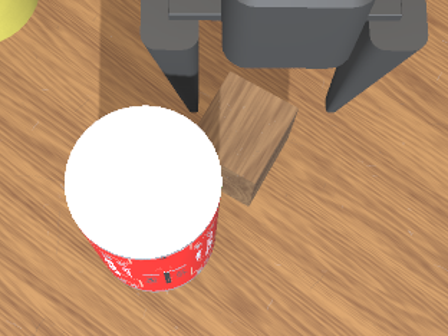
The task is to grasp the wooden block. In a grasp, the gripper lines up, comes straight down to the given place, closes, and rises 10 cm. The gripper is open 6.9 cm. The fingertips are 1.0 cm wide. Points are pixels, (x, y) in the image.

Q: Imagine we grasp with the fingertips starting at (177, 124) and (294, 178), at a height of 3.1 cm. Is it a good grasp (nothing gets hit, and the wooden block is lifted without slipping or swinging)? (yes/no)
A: yes
